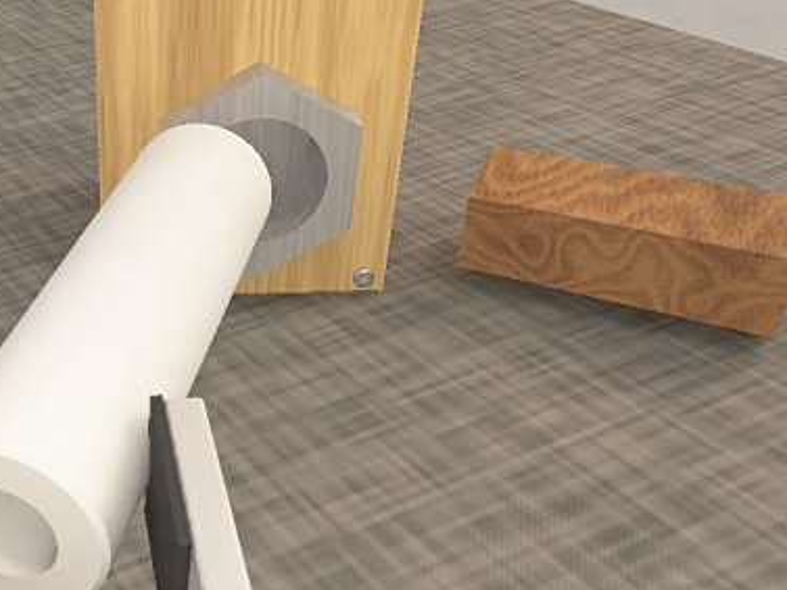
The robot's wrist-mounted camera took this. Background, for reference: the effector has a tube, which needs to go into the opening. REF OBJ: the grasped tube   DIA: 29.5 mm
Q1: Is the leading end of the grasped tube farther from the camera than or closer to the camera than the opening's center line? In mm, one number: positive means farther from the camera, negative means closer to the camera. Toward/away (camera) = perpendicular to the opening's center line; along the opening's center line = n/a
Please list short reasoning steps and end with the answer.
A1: Tip at [200, 190], opening at [257, 182]
Gap along the axis ≈ 15.5 mm
Pushed straight in, it lands at [195, 159]
Its miss has a component of 37.1 px closer to the camera
Scale that way ≈ 4.09 px/mm
Offset = 37.1 / 4.09 = 9.1 mm
Final answer: -9.1
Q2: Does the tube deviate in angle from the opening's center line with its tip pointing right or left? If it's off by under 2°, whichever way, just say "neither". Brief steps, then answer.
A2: Tip at [200, 190]
50 mm back along its center line: [129, 314]
If it were straight, that would be at [221, 320]
The difference has a component of 88.4 px left
At about 5.88 px/mm, that's 88.4 / 5.88 = 15.0 mm
Its rear end leans asin(15.0 / 50) = 17° that way, so its tip points right
Final answer: Right
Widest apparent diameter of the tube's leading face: 141 px
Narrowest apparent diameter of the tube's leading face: 125 px
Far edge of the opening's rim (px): [268, 241]
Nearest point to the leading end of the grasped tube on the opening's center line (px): [265, 215]
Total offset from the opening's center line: 15.0 mm
